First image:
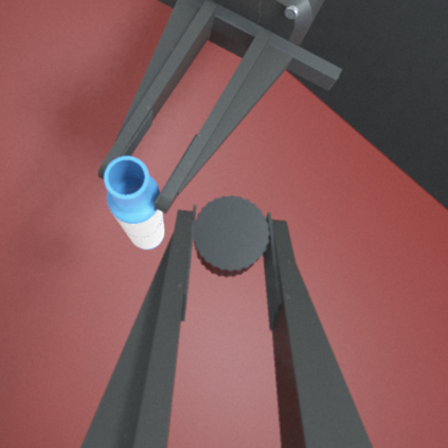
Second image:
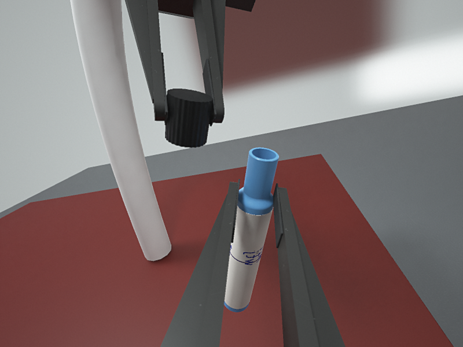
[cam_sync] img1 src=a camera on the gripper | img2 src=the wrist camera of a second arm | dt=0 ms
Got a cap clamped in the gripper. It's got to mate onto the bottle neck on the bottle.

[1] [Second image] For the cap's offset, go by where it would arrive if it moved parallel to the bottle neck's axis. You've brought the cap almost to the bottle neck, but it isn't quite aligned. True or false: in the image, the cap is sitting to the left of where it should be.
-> True
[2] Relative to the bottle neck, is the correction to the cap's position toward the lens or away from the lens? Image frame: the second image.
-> Toward the lens
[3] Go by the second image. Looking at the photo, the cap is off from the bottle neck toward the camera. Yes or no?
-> No
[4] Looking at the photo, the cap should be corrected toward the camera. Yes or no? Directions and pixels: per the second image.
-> Yes
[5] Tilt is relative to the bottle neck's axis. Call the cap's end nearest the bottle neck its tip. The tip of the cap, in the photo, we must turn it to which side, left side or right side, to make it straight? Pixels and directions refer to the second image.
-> right
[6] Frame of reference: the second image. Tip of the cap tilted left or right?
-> Left
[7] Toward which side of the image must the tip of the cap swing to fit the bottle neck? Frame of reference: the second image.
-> Right
